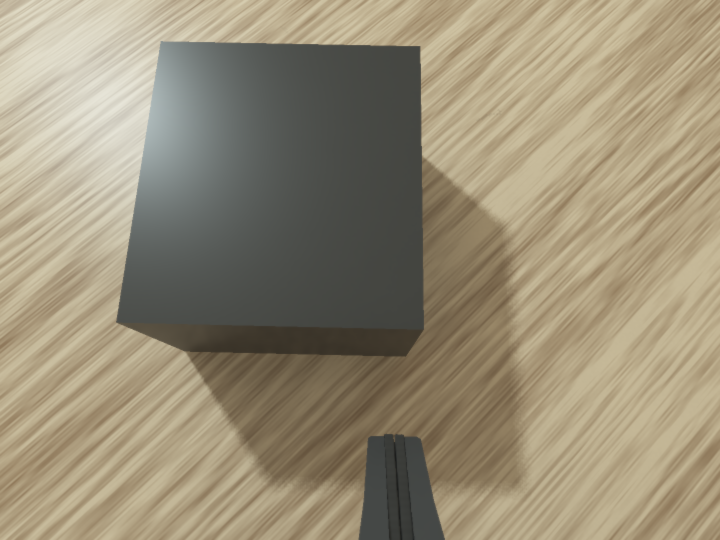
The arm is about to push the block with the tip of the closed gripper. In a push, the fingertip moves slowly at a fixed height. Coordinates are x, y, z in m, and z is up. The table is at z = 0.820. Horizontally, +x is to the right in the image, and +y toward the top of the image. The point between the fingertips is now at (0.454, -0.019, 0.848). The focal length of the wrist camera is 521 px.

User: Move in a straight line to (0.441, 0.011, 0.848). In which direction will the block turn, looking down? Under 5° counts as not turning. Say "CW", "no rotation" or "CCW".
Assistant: no rotation

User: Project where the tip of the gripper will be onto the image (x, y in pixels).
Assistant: (323, 292)
